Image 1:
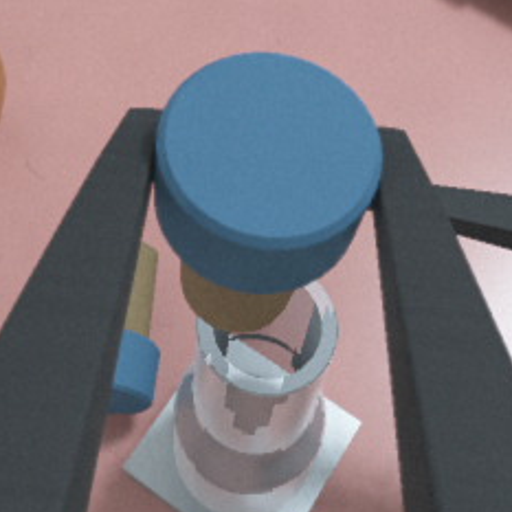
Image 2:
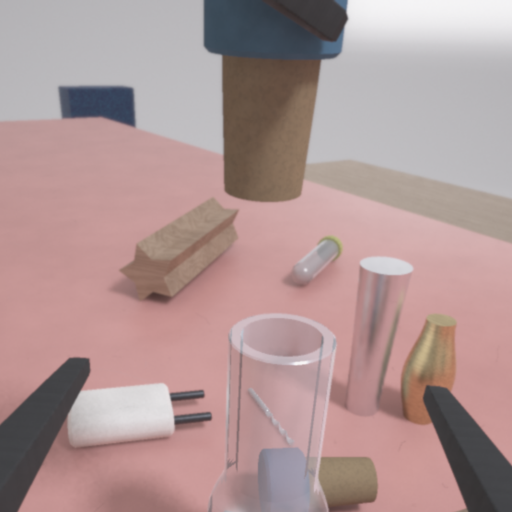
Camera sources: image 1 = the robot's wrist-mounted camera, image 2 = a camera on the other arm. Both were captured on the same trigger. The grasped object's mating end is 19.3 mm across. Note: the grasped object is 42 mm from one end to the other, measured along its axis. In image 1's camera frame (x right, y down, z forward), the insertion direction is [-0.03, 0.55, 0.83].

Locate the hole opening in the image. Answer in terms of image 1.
(267, 324)
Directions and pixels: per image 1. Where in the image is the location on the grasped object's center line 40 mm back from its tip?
(268, 149)
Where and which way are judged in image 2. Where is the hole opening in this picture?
(282, 335)
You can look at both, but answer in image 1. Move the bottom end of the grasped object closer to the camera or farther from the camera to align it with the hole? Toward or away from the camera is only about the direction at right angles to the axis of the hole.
Farther
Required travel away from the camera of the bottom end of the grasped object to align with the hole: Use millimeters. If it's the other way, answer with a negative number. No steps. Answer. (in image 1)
6
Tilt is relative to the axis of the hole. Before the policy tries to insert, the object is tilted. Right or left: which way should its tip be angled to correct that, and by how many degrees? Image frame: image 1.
Right, 3.0 degrees
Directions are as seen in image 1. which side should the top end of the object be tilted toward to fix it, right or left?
left
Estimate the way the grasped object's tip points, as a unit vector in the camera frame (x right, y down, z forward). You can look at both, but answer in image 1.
[-0.08, 0.55, 0.83]
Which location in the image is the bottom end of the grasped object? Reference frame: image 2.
(262, 190)
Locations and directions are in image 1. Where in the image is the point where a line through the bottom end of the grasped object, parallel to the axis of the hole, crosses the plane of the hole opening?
(228, 350)
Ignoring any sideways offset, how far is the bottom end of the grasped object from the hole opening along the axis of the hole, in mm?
33 mm
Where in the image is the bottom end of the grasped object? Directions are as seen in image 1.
(236, 278)
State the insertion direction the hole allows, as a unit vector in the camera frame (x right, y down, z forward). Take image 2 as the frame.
[-0.03, 0.87, 0.49]
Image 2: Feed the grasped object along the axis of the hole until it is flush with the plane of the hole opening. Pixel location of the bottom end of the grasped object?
(255, 324)
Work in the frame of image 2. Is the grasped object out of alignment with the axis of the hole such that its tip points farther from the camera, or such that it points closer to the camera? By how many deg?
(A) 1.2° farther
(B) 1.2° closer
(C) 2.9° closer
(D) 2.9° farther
D
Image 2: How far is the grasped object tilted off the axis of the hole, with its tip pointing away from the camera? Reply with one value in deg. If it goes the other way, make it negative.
2.9
